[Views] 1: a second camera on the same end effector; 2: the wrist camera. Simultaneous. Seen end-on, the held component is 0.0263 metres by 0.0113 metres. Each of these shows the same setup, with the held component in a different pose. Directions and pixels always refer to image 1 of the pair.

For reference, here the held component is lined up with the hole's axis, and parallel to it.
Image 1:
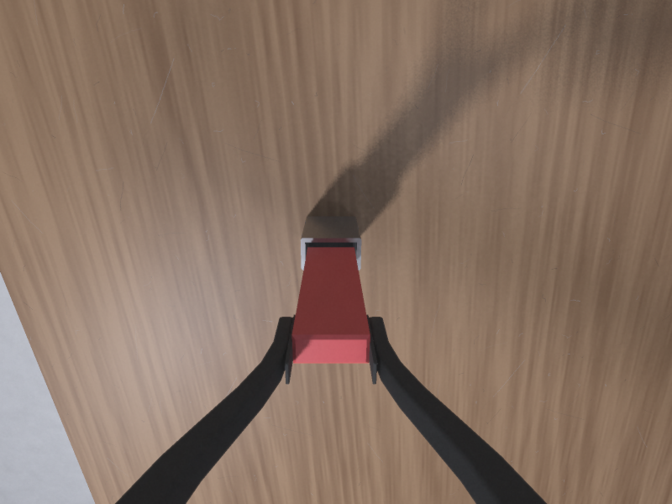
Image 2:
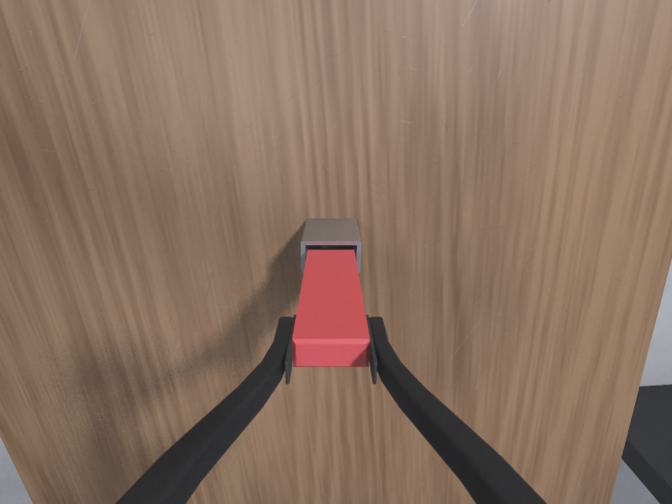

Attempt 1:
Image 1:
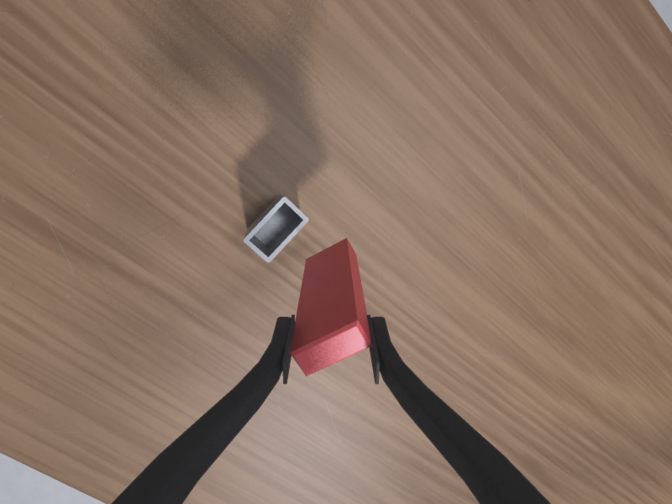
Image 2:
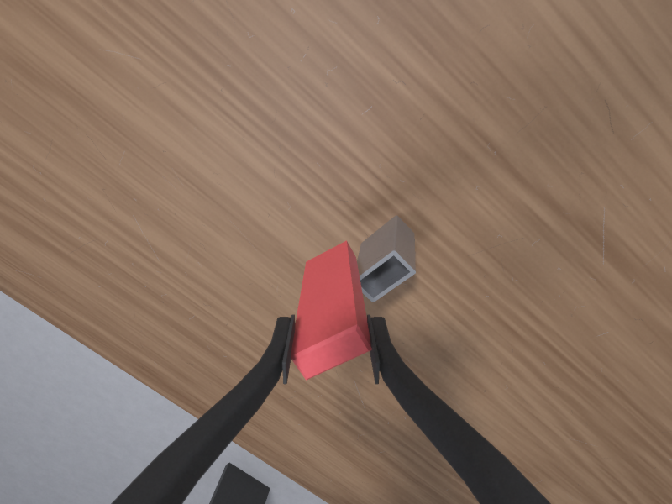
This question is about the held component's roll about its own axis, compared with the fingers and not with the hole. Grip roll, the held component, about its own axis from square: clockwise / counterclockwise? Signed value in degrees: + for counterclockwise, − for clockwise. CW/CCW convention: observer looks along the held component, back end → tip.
+29
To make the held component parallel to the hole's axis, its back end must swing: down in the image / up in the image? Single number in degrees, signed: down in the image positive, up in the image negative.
-9
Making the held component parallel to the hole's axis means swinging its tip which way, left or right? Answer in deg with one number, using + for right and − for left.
-10
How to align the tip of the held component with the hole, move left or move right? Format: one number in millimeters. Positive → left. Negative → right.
+30.2
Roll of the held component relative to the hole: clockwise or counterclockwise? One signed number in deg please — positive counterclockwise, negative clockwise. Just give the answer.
-16
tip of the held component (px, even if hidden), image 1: (331, 256)
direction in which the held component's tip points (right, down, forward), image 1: [0.00, -0.35, 0.94]

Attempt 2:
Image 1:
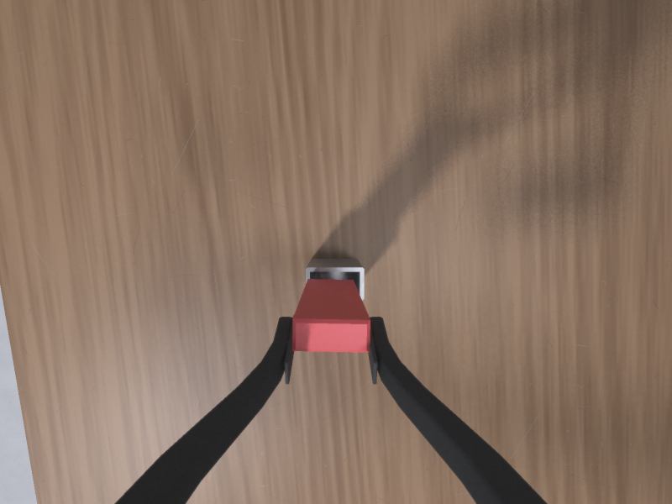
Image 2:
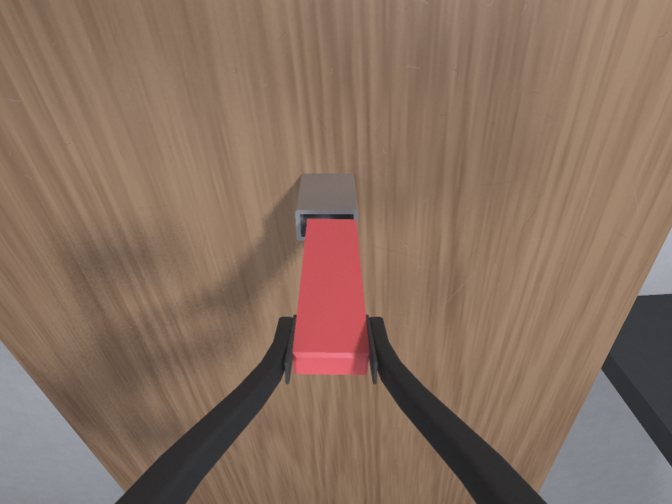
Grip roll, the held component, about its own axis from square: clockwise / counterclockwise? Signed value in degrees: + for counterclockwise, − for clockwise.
-1
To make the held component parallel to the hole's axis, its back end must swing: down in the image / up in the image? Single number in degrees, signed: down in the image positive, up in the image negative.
+1
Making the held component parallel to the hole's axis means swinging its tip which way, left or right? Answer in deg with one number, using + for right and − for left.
0
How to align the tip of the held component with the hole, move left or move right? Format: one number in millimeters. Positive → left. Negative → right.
-2.7
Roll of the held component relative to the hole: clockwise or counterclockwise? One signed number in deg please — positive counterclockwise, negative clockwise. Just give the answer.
-1
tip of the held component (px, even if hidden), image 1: (330, 288)
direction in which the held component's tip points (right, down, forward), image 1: [0.00, -0.09, 1.00]

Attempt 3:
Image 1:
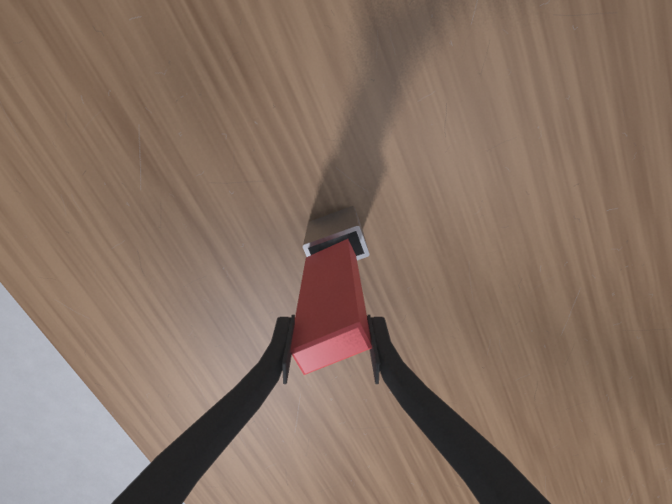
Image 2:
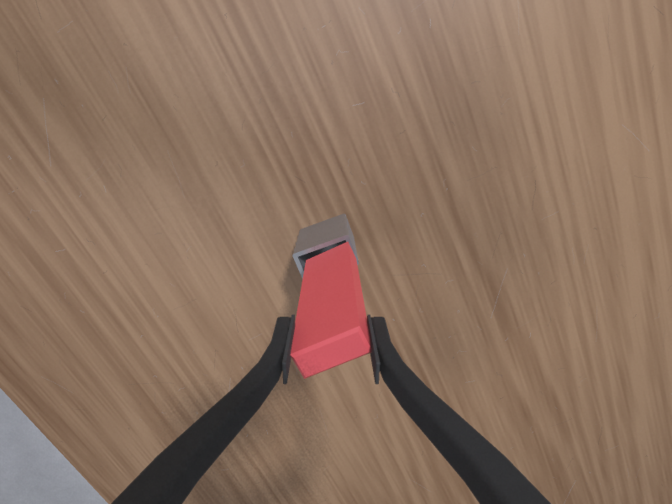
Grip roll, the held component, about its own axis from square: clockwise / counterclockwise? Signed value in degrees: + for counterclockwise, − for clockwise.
+25
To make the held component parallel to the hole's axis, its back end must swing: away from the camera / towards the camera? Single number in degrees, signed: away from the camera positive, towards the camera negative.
0
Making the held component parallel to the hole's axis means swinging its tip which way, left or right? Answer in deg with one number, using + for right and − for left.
0
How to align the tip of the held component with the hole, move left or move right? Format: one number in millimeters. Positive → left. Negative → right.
-3.1
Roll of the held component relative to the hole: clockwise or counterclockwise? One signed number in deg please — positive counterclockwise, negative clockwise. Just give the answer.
+5
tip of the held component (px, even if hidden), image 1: (330, 256)
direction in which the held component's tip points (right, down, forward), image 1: [0.00, -0.35, 0.94]
